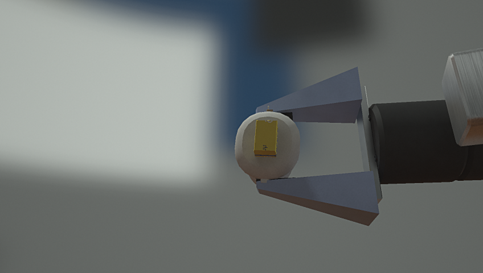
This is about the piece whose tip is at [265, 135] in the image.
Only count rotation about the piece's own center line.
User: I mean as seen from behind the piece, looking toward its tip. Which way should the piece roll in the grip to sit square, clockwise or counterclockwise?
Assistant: clockwise
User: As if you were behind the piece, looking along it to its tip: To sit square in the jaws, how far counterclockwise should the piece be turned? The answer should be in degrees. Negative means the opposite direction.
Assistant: -5
